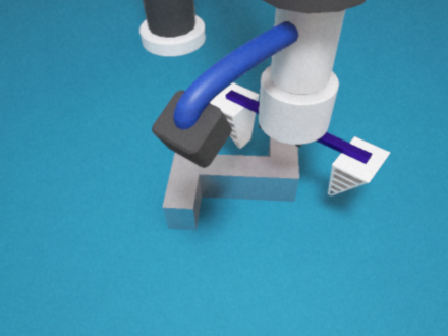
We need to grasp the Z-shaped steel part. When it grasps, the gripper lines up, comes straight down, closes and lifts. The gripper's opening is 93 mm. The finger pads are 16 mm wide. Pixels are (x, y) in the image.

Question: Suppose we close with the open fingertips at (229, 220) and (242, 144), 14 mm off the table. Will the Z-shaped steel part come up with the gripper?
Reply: Yes
